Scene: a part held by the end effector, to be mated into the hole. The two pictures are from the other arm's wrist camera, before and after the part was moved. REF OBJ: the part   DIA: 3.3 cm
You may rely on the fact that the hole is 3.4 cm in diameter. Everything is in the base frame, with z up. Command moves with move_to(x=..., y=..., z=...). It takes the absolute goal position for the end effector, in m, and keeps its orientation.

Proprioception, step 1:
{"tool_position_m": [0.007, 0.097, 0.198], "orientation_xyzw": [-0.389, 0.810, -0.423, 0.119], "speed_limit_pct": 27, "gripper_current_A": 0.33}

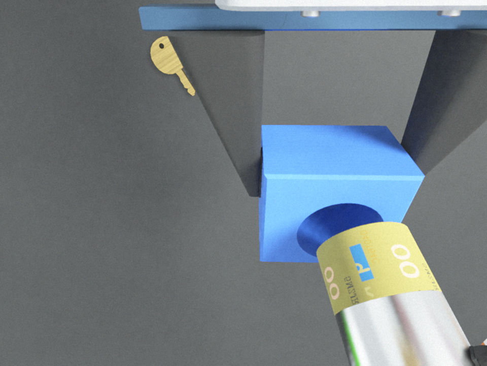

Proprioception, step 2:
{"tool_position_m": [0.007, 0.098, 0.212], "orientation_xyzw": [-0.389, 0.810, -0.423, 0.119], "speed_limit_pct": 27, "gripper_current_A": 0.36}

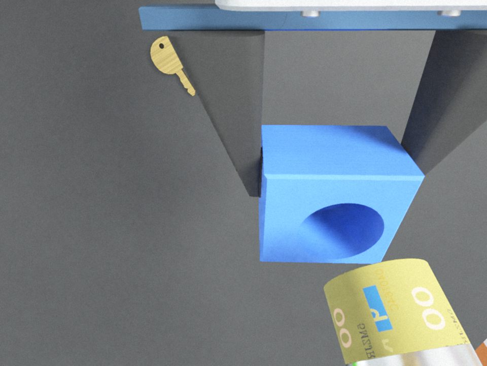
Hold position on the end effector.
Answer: move_to(x=0.007, y=0.098, z=0.212)
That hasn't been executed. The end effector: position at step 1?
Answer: [0.007, 0.097, 0.198]
